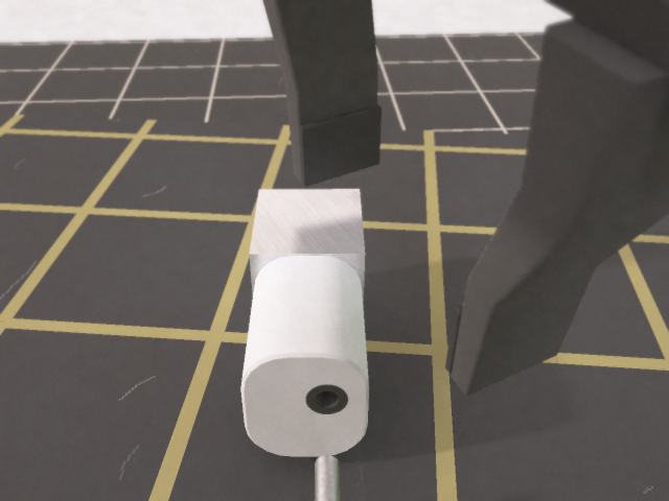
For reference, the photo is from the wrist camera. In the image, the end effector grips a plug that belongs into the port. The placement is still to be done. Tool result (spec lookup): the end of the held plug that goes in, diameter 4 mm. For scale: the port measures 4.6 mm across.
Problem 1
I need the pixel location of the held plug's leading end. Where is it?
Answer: (327, 460)
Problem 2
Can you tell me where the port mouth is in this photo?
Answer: (326, 399)
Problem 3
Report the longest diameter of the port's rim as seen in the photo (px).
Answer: 24 px
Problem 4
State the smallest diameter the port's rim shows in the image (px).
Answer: 17 px
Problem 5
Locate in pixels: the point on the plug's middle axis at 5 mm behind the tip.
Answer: (327, 484)
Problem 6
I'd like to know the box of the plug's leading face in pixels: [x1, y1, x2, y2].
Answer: [318, 454, 335, 465]
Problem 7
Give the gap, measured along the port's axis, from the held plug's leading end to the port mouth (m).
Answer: 0.015 m
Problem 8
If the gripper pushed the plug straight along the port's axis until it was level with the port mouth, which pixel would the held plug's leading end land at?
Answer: (326, 393)
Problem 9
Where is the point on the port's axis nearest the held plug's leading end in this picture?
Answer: (327, 466)
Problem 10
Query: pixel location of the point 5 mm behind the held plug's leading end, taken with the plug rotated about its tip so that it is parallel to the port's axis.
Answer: (327, 484)
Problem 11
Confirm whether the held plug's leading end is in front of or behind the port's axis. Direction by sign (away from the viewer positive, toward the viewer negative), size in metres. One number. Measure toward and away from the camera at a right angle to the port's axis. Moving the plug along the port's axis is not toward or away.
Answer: -0.002
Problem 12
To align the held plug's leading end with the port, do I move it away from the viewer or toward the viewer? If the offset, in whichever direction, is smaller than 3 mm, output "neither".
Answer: neither
